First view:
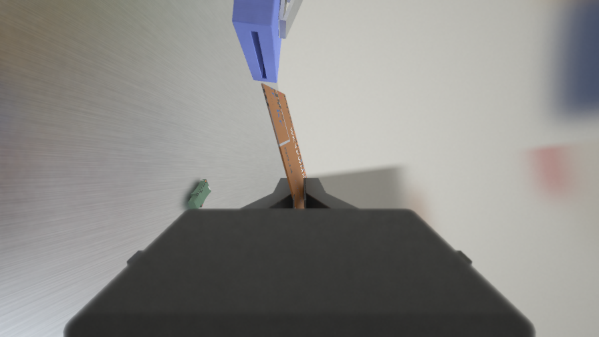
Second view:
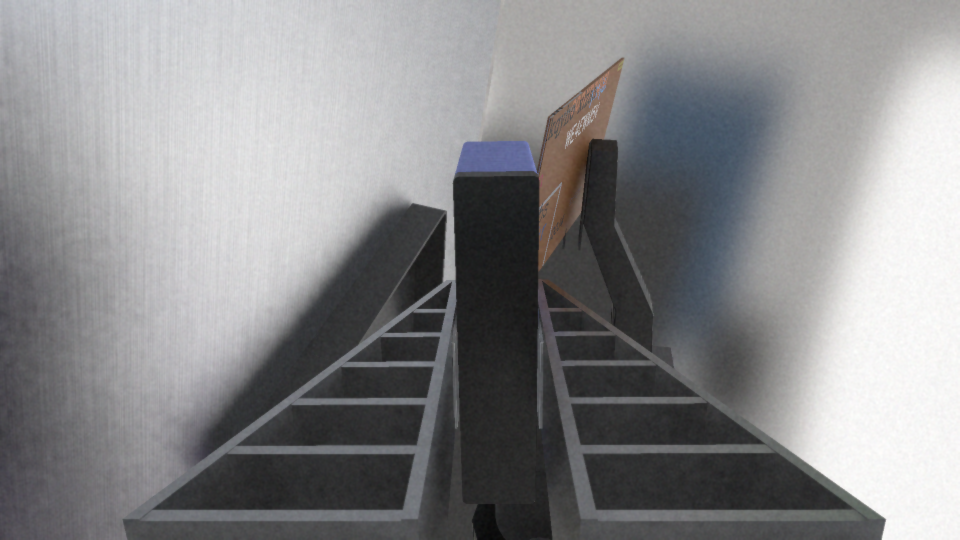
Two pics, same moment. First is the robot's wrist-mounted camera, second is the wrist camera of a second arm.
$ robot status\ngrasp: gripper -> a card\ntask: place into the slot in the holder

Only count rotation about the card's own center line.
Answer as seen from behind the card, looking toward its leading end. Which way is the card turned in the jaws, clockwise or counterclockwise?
counterclockwise
